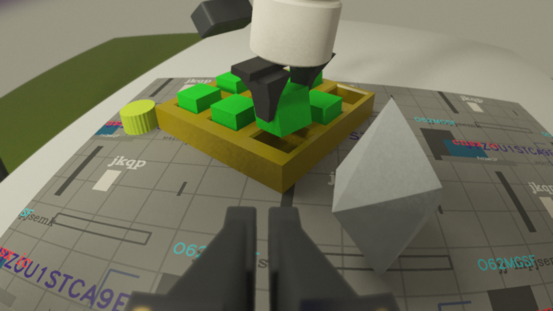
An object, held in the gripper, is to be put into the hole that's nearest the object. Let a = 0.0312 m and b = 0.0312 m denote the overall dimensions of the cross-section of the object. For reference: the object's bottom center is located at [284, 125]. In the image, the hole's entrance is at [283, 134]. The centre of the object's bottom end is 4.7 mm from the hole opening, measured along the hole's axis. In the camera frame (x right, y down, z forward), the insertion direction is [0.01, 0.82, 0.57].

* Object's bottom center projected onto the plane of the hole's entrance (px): [284, 130]
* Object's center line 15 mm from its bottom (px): [281, 107]

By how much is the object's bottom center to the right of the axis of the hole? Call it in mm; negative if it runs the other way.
1

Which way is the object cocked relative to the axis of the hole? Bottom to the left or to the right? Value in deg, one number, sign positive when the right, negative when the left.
6.8

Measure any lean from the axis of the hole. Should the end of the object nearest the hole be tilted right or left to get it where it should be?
left

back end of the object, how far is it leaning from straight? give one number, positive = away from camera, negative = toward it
+5.2°

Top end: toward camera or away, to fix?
toward
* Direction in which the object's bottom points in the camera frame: [0.13, 0.86, 0.49]

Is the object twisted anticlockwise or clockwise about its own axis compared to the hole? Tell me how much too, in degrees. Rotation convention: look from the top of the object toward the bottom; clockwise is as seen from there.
Clockwise, 12.7°
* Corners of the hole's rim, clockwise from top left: [251, 136], [279, 119], [314, 132], [288, 151]

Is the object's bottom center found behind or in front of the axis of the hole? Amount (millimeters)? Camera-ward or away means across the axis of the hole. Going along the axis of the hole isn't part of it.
Behind, 6 mm

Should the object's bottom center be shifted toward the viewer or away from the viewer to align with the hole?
Toward

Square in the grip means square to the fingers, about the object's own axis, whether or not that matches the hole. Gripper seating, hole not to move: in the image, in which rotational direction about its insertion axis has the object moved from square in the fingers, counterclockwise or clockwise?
Clockwise

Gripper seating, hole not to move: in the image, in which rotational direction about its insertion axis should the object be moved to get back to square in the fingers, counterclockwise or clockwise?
Counterclockwise
